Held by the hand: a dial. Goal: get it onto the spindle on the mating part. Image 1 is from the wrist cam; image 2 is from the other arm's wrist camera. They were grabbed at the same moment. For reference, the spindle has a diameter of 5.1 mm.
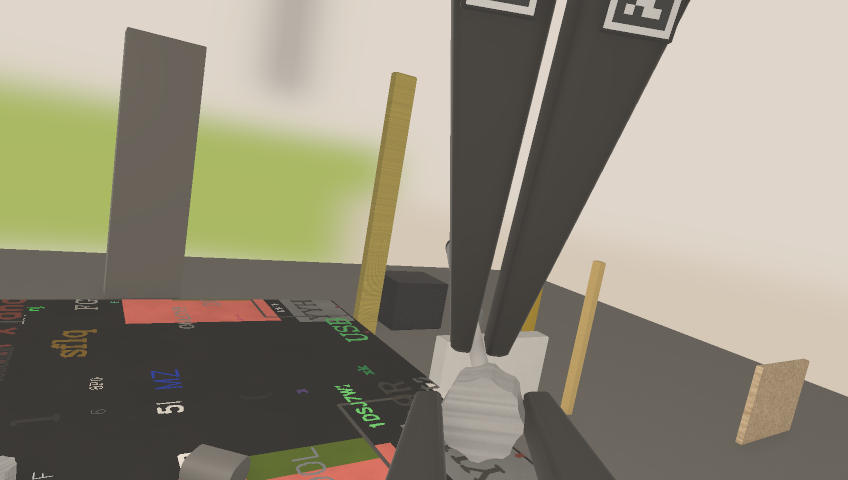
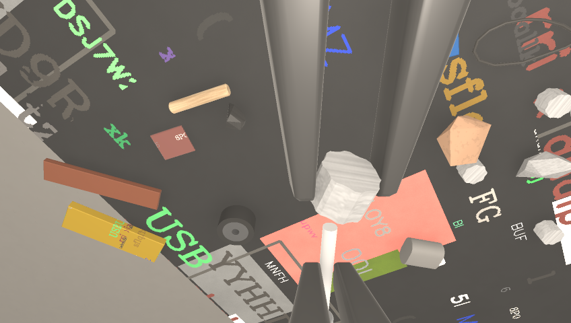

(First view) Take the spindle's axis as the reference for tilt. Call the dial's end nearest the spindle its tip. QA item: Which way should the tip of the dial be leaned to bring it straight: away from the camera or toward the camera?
The tip should be leaned 17° toward the camera.
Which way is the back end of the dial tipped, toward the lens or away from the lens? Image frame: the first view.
Toward the lens
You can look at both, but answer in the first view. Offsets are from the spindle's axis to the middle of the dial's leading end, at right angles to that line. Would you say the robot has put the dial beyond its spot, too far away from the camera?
No
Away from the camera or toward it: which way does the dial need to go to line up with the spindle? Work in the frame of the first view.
away
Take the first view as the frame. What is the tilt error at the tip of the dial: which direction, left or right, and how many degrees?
Right, 9°
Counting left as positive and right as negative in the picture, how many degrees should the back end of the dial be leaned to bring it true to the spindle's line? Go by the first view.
-9°
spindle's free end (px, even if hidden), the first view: (483, 382)
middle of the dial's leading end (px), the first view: (486, 400)
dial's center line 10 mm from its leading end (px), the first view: (482, 413)
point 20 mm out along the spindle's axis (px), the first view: (493, 426)
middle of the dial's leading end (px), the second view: (335, 202)
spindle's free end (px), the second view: (330, 226)
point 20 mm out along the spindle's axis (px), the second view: (335, 176)
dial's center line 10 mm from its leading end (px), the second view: (347, 180)
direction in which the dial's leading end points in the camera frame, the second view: [-0.28, 0.76, 0.59]
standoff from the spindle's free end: 10.9 mm
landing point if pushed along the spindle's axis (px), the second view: (332, 229)
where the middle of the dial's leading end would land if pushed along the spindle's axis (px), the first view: (481, 378)
